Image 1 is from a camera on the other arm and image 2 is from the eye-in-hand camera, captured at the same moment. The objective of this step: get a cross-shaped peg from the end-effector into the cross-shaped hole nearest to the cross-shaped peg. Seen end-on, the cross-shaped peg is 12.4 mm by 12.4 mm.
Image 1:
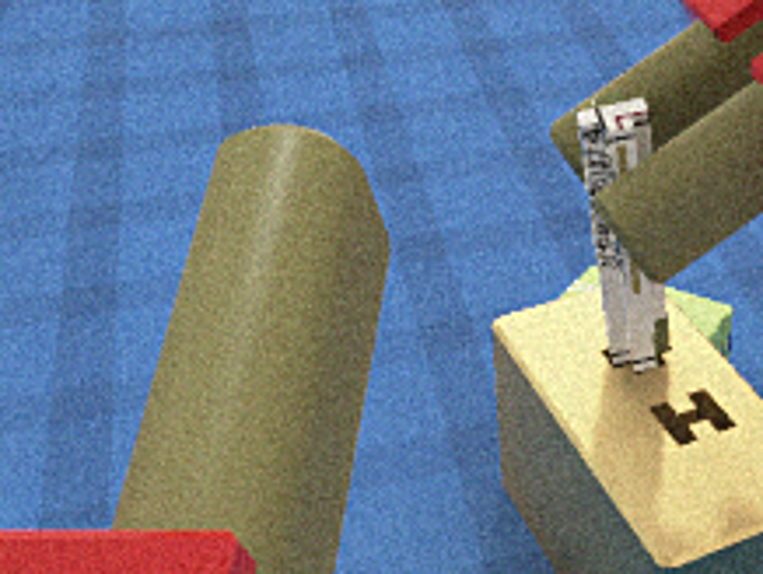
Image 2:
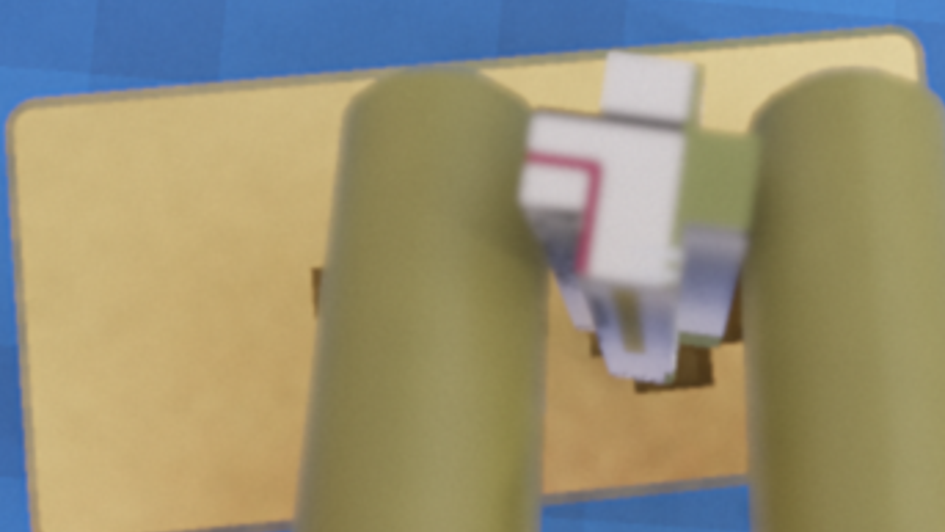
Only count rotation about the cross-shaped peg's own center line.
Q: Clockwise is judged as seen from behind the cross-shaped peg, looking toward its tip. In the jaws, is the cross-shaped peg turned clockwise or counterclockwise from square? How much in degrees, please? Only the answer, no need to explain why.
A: Clockwise, 8°

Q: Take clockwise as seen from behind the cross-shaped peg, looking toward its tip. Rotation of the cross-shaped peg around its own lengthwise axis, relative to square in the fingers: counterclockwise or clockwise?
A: Clockwise

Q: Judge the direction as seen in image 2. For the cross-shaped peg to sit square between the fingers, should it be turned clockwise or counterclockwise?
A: Counterclockwise

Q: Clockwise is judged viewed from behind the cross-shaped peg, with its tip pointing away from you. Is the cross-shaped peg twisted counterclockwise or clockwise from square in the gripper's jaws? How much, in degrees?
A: Clockwise, 8°
